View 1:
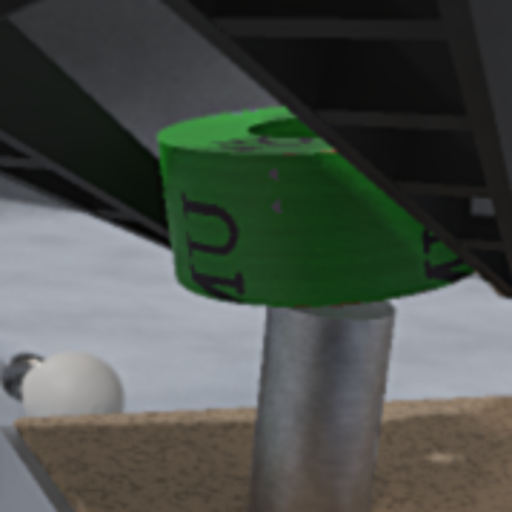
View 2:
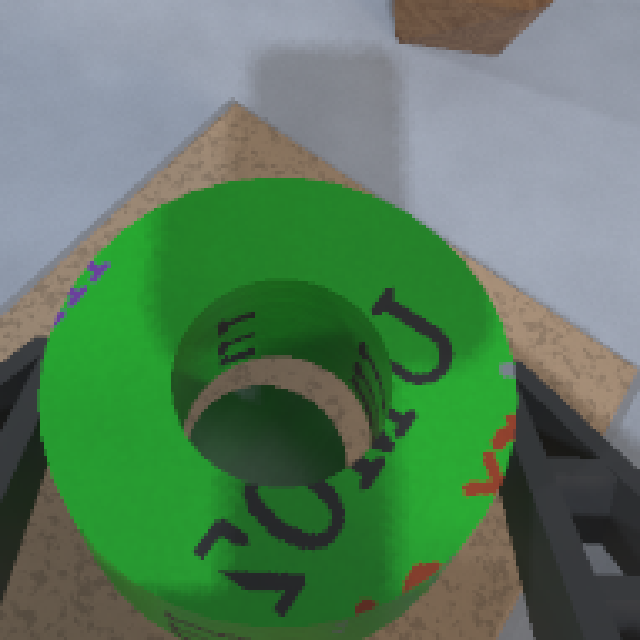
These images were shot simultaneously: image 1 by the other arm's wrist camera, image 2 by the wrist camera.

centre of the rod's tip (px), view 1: (332, 301)
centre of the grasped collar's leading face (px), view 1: (334, 264)
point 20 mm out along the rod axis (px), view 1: (348, 163)
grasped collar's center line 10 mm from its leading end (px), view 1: (328, 194)
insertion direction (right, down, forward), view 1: [-0.16, 0.94, 0.30]
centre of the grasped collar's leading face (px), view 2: (277, 444)
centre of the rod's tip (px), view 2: (268, 458)
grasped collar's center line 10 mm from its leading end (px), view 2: (280, 413)
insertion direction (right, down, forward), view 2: [-0.24, 0.57, 0.78]
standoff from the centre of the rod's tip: 5.6 mm
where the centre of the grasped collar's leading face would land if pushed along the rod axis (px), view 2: (268, 465)
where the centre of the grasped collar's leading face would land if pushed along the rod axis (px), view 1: (329, 302)
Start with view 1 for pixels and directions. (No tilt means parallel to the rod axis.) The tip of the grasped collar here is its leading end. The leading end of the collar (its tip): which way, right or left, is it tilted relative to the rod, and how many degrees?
Right, 11°
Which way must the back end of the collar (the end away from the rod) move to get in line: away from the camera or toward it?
Away from the camera
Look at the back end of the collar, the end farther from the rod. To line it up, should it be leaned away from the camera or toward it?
Away
